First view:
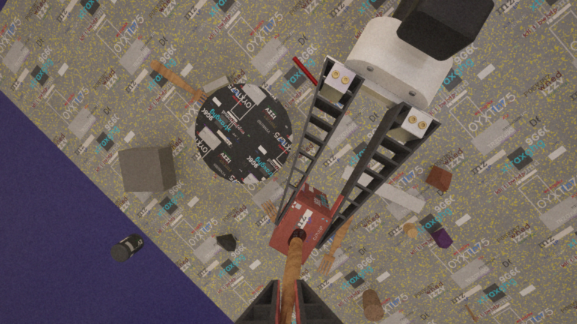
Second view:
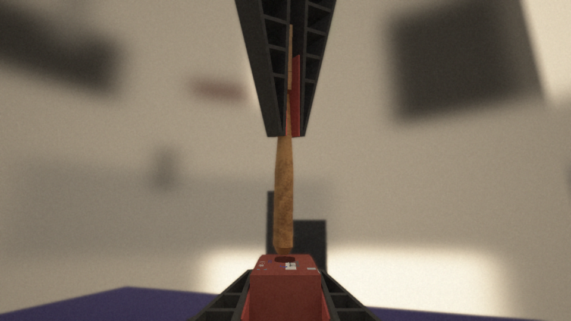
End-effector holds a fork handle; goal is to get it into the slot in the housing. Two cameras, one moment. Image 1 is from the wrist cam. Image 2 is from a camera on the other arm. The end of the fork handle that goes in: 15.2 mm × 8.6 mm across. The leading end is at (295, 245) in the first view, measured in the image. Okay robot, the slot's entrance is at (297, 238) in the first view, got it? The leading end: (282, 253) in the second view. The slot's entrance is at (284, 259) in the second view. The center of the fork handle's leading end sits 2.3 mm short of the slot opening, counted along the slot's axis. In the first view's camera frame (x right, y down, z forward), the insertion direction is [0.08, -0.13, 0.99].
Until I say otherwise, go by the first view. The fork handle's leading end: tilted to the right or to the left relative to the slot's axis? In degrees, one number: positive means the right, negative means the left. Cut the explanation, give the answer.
0
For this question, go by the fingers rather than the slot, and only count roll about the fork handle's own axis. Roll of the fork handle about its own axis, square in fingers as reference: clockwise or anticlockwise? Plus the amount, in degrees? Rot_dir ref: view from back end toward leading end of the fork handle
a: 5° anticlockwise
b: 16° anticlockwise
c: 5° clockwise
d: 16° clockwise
d
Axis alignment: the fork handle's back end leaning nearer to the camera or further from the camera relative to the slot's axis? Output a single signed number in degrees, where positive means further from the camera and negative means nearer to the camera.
-2
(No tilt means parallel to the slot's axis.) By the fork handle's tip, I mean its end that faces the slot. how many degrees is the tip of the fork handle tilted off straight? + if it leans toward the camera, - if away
-2°
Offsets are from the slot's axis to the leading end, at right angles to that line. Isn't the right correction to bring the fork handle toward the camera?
Yes
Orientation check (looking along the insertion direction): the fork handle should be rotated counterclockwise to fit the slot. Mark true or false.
False
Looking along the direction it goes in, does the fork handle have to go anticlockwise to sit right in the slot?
No
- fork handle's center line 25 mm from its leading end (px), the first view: (293, 260)
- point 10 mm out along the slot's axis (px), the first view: (296, 244)
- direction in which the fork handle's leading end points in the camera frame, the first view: [0.08, -0.10, 0.99]
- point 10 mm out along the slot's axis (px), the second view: (284, 238)
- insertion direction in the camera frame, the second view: [0.00, 0.99, -0.16]
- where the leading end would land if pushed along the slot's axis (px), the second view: (282, 257)
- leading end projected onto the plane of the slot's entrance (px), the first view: (295, 243)
